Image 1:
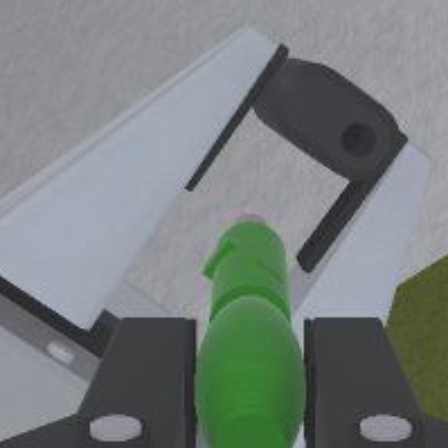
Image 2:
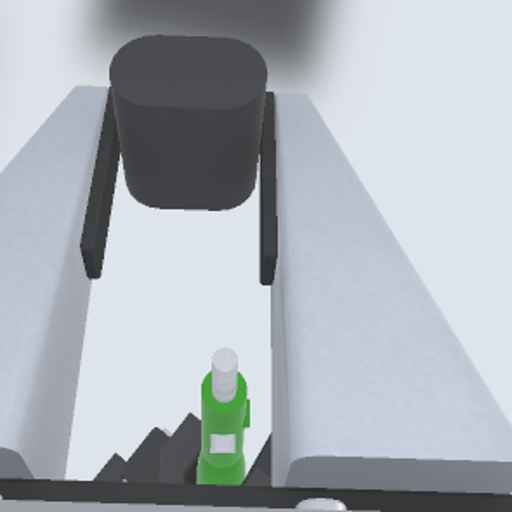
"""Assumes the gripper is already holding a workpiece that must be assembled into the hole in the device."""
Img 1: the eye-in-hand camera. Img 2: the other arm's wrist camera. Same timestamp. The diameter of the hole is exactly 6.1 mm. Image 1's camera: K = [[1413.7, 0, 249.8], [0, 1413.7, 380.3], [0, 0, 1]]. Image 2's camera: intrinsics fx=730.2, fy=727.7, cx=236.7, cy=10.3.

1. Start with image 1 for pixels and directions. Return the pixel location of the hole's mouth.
[358, 140]
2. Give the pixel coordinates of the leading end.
[250, 230]
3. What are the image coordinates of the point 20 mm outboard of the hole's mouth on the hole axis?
[381, 151]
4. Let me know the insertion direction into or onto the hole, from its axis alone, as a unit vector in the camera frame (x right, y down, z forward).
[-0.11, -0.25, 0.96]
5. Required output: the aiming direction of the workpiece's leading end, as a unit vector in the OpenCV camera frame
[0.00, -0.38, 0.92]
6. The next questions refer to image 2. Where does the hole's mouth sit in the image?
[166, 180]
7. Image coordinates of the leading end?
[225, 359]
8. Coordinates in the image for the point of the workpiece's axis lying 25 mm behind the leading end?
[223, 414]
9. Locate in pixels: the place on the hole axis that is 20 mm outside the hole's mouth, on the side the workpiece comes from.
[170, 228]
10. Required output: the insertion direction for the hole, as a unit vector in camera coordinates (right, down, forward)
[0.03, -0.68, -0.74]
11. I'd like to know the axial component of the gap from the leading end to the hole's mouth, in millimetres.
34 mm
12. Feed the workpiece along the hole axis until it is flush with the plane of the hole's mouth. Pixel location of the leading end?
[229, 295]
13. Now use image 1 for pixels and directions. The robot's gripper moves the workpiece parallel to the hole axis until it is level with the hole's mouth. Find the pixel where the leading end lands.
[228, 200]
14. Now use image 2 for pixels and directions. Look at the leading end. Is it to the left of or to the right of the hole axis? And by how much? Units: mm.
Right, 11 mm
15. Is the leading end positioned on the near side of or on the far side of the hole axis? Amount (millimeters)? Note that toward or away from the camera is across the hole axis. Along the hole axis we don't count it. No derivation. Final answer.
Near side, 22 mm
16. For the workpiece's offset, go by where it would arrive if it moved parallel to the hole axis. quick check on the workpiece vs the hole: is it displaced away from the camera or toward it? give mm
toward the camera, 22 mm
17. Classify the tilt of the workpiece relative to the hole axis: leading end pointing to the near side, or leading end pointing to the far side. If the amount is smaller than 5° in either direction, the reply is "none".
Far side
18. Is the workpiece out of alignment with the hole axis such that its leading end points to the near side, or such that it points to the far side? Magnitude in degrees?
Far side, 10°
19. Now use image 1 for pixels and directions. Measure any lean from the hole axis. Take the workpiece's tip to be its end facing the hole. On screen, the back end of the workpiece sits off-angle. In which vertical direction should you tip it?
Up
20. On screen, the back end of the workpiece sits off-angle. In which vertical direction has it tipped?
Down
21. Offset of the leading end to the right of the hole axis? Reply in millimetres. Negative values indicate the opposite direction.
-23
